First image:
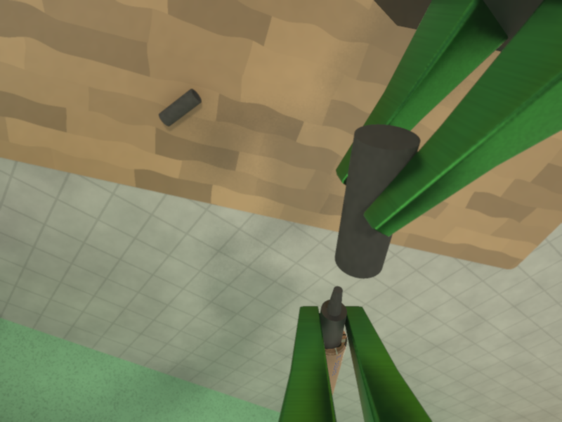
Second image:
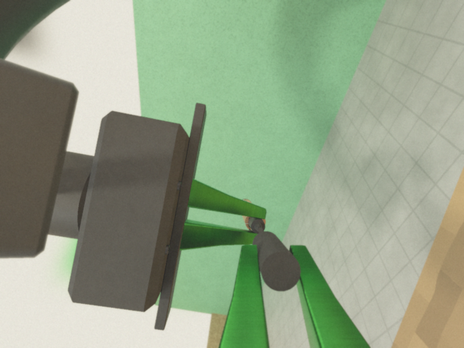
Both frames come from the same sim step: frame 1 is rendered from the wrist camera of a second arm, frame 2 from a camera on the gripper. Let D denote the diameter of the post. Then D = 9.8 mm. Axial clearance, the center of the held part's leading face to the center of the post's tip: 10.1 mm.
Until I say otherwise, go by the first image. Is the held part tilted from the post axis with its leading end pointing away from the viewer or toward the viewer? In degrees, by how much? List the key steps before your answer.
Leading end at (358, 260)
30 mm back along its center line: (377, 175)
If it were straight, that would be at (379, 175)
The difference has a component of 1.2 px toward the viewer
At about 1.87 px/mm, that's 1.2 / 1.87 = 0.6 mm
Its tail end leans asin(0.6 / 30) = 1° that way, so its leading end points away from the viewer
=> away, 1 degree
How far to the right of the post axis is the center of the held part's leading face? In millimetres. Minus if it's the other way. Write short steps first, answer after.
Leading end at (358, 260), post at (338, 289)
Gap along the axis ≈ 10.1 mm
Pushed straight on, it lands at (352, 283)
Its miss has a component of 13.0 px to the right
Scale that way ≈ 3.2 px/mm
Offset = 13.0 / 3.2 = 4.1 mm
=> 4.1
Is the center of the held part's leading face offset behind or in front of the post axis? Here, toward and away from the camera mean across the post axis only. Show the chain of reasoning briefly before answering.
The first image: leading end at (358, 260), post at (338, 289)
The second image: leading end at (266, 244), post at (260, 230)
Let g be the gap along the axis, d the offset away from the first image's camera, and s the offset to the right in the first image
s ≈ 4.0 mm
In the first image it looks 9.9 mm out along the axis: 0.66 g + 0.75 d - 0.02 s = 9.9
In the second image it looks 8.0 mm out along the axis: 0.23 g + 0.85 d + 0.47 s = 8.0
Solving: g = 10.0 mm, d = 4.5 mm
=> behind
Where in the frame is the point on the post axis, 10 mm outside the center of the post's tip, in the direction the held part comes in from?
(342, 267)
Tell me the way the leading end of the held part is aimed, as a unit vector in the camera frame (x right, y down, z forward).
[-0.01, 0.80, 0.60]
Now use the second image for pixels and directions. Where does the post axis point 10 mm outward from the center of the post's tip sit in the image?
(262, 233)
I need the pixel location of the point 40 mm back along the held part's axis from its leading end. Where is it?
(280, 271)
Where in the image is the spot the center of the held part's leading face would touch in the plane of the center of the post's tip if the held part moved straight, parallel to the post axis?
(263, 240)
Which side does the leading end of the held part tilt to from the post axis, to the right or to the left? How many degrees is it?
right, 1 degree
